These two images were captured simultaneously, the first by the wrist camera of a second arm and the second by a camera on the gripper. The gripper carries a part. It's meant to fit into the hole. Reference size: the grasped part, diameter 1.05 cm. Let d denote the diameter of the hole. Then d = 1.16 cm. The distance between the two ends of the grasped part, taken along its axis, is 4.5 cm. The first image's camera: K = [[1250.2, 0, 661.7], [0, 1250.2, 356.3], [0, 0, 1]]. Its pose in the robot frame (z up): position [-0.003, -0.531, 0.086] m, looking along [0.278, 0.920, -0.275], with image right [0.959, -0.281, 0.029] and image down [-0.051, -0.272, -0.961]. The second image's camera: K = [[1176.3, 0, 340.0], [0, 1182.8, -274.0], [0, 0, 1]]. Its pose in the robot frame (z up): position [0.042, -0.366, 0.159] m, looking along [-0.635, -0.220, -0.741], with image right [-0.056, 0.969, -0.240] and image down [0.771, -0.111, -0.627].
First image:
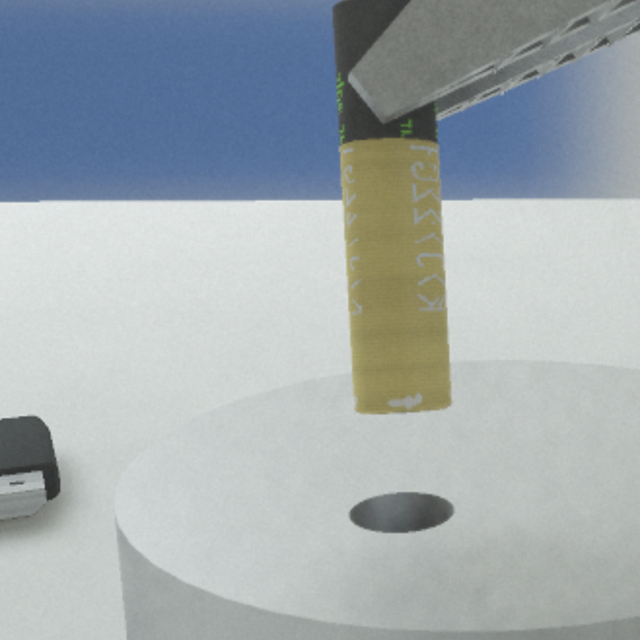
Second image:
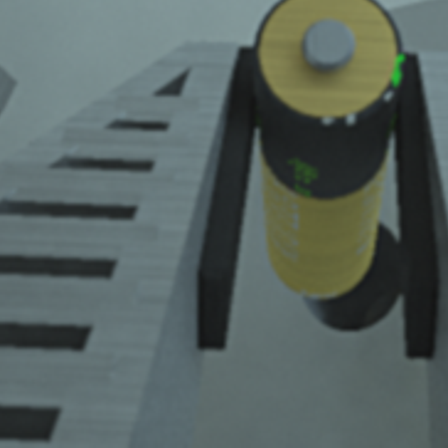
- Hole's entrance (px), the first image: [402, 511]
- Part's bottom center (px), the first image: [403, 410]
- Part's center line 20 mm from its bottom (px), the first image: [393, 227]
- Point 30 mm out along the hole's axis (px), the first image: [394, 248]
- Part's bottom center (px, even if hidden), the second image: [320, 241]
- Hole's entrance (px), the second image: [351, 271]
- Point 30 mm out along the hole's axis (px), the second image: [271, 172]
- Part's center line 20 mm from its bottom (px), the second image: [323, 170]
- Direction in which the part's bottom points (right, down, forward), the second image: [-0.03, 0.64, 0.77]
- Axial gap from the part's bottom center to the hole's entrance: 12.0 mm
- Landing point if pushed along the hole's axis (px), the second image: [348, 276]
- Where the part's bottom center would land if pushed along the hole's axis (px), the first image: [406, 512]

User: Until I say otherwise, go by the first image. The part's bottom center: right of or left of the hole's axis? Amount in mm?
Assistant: 0.5 mm right

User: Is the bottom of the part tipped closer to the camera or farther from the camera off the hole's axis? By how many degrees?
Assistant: 15° closer

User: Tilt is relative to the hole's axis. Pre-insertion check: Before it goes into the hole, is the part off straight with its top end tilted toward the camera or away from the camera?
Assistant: Its top end is tilted 15° away from the camera.
